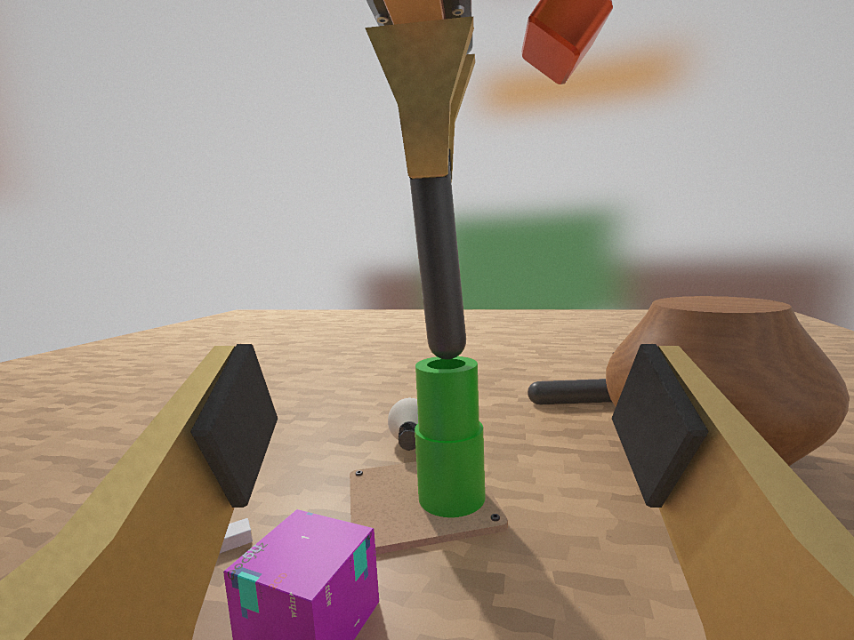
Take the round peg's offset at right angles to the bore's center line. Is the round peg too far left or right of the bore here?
right

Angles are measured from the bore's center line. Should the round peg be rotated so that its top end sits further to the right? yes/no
yes

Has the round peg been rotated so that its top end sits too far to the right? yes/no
no
